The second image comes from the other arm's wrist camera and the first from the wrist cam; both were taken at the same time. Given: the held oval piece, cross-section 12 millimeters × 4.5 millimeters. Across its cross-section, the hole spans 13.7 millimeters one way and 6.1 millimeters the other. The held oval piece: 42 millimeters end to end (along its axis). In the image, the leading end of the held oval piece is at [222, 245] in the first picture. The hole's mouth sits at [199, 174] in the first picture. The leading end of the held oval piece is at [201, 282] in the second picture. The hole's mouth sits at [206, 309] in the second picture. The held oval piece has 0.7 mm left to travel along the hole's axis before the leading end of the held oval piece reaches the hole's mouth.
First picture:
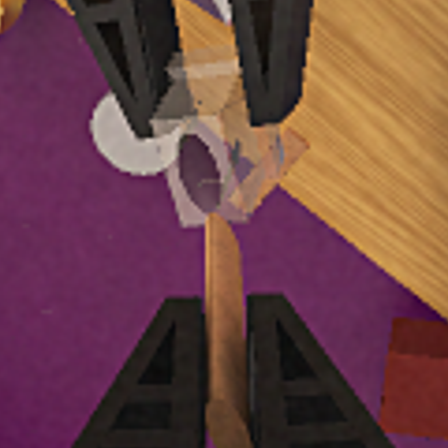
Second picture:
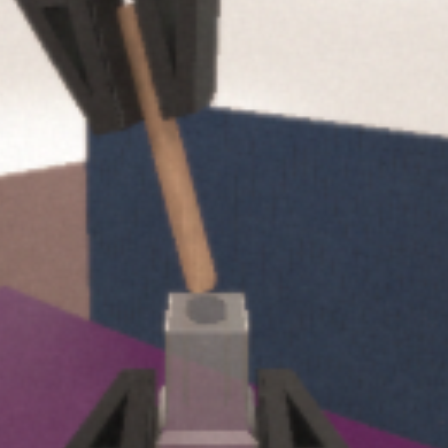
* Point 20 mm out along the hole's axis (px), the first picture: [163, 251]
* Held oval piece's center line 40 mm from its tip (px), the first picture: [228, 420]
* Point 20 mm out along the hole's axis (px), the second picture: [206, 166]
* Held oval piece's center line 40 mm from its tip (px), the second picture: [135, 21]
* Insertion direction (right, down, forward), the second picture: [0.00, 1.00, 0.07]
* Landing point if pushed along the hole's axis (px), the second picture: [201, 286]
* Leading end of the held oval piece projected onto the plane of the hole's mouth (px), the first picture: [223, 242]
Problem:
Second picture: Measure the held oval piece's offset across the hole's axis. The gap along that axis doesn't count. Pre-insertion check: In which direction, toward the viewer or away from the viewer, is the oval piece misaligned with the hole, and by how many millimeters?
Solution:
Away from the viewer, 12.4 mm
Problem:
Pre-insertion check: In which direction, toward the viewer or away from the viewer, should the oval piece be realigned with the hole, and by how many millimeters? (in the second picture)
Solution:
Toward the viewer, 12.4 mm
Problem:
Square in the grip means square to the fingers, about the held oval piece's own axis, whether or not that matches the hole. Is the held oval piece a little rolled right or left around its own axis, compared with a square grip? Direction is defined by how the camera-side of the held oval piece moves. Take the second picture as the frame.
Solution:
Right
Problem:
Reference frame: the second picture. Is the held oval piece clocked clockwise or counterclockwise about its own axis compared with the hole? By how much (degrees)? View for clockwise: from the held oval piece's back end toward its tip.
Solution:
Counterclockwise, 3 deg
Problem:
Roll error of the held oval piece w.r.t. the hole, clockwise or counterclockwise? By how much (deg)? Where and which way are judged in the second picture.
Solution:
Counterclockwise, 3 deg
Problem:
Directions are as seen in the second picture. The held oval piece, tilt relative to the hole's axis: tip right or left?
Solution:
Right
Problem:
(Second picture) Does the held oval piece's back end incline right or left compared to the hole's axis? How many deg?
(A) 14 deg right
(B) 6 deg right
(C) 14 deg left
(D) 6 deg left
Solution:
C
